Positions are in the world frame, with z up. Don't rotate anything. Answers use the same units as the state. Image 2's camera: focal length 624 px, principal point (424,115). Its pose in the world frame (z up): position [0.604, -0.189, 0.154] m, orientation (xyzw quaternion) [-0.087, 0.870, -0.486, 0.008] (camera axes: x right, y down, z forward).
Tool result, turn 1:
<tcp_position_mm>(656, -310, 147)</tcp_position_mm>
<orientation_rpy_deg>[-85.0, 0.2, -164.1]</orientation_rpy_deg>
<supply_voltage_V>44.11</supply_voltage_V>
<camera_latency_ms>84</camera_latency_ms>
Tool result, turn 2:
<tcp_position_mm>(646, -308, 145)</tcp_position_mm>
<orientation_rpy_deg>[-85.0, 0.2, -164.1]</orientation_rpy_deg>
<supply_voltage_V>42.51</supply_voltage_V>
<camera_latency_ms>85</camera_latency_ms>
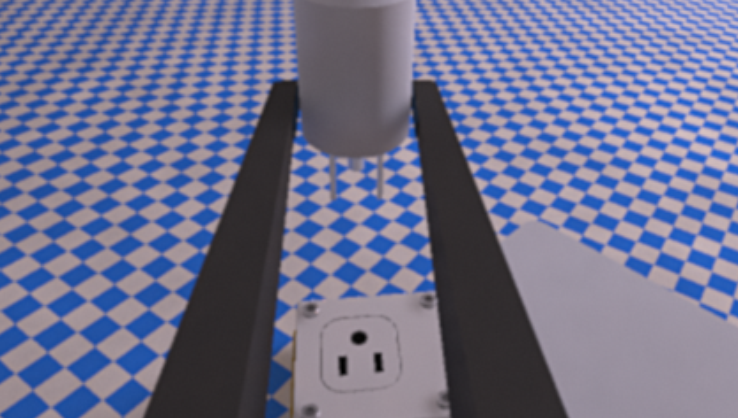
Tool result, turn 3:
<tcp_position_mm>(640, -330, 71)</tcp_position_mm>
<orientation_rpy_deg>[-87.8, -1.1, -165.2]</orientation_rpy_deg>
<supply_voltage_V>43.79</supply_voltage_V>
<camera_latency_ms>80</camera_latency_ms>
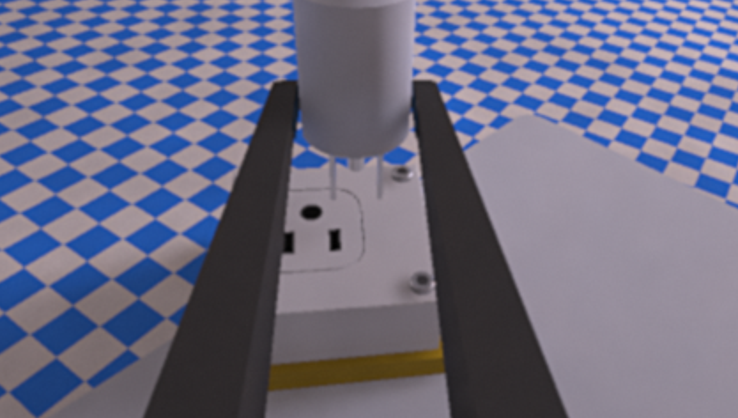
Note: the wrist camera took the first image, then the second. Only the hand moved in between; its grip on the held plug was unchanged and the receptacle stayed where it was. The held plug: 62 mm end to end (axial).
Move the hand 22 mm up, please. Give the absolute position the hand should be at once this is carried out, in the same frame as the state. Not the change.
(640, -330, 93)
